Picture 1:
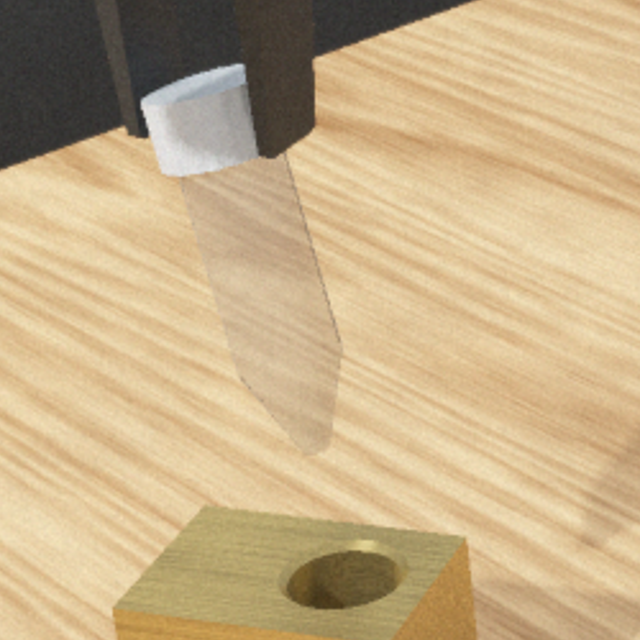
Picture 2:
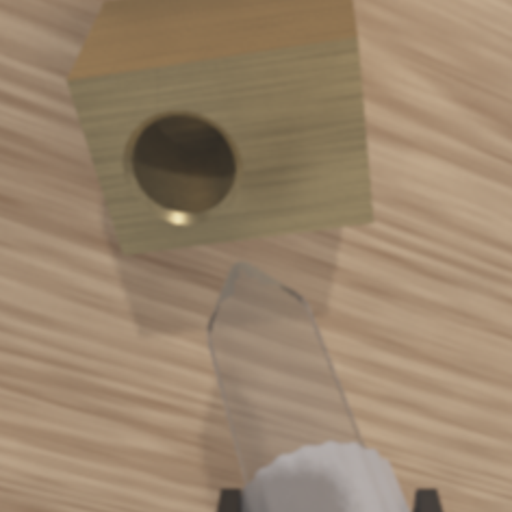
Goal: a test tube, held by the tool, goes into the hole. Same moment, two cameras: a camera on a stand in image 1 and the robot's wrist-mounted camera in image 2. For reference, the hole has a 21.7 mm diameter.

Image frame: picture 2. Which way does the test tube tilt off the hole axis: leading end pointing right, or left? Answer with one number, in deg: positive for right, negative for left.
-14
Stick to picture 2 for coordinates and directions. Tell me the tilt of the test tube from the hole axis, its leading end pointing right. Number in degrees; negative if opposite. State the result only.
-14
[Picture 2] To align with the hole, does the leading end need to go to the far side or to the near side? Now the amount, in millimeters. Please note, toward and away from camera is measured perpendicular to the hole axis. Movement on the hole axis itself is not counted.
10.6 mm to the near side
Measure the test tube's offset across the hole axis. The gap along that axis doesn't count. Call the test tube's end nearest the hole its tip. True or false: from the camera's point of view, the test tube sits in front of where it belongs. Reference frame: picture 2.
False
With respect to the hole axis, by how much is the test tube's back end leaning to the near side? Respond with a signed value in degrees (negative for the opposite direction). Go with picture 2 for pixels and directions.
-1
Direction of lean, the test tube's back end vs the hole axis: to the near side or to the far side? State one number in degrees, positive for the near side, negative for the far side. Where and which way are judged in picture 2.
-1
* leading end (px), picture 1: (316, 449)
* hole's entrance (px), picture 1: (343, 573)
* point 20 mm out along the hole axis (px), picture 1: (331, 482)
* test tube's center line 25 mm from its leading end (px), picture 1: (281, 329)
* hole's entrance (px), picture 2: (183, 170)
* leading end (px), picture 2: (241, 271)
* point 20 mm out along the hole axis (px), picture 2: (173, 219)
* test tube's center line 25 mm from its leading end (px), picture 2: (267, 351)
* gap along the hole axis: 17.5 mm
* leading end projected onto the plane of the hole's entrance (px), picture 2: (244, 227)
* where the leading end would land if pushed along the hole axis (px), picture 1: (326, 528)
